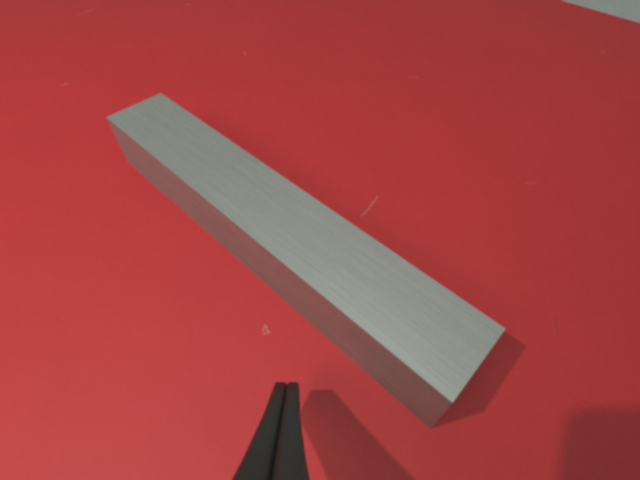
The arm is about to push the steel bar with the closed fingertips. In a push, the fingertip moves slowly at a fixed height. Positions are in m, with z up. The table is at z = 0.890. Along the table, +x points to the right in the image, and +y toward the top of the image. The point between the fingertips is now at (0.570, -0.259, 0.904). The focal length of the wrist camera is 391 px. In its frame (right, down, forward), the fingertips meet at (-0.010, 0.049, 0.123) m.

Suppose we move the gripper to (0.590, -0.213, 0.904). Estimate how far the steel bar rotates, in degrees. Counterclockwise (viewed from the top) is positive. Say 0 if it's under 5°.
12

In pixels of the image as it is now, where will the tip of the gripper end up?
(346, 274)

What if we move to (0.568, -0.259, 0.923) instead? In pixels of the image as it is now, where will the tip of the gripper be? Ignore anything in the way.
(277, 374)
